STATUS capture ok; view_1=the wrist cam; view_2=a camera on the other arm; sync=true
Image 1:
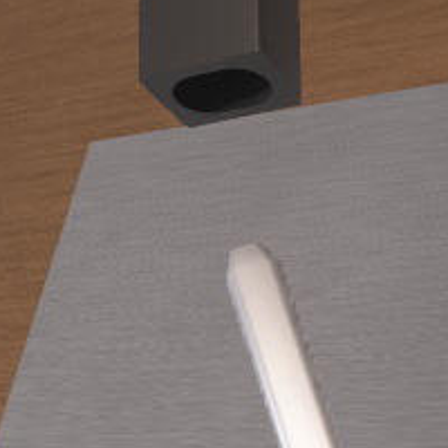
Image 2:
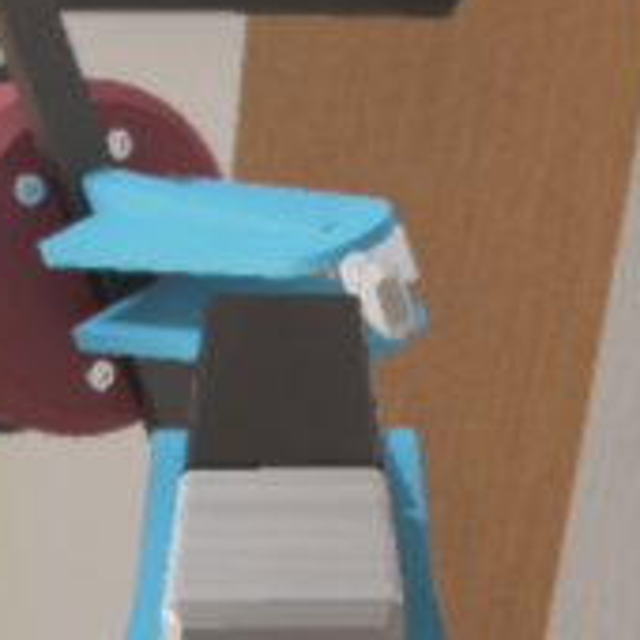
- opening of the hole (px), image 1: (222, 91)
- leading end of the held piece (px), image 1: (246, 249)
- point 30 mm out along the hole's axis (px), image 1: (224, 293)
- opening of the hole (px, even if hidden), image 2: (283, 390)
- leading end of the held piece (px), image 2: (391, 301)
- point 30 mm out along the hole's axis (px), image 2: (283, 284)
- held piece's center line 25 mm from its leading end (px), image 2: (376, 291)
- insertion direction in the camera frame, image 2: [0.03, 0.27, -0.96]
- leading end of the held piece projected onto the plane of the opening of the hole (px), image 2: (404, 370)
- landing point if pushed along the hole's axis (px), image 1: (244, 131)
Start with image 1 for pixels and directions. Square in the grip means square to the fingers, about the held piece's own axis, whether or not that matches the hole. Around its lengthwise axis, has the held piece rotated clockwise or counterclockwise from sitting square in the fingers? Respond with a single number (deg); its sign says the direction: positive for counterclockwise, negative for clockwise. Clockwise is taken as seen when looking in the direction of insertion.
0.9
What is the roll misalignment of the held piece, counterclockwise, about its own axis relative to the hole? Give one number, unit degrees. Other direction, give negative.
-17.9
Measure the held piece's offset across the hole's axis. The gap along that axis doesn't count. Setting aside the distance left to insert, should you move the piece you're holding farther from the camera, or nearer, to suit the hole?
Nearer
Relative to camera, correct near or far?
Near
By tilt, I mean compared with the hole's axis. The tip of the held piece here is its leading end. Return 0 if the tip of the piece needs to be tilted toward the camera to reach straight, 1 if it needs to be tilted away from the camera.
0
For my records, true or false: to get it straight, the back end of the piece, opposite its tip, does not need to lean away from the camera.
False
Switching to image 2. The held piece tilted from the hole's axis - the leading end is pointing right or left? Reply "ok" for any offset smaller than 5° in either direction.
ok
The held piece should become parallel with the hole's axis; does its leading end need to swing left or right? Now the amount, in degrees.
2.0° left
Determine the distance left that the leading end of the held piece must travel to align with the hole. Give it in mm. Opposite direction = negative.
11.3
